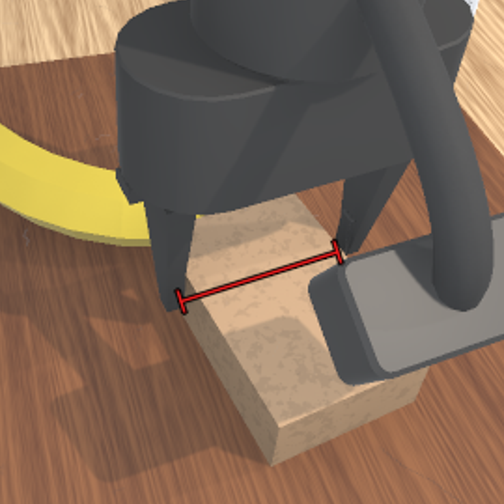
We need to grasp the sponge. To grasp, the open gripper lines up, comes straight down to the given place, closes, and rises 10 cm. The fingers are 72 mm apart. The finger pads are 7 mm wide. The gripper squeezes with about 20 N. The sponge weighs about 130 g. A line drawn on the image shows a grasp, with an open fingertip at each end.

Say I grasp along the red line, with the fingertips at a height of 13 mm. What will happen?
It's held firmly, and lifts cleanly.
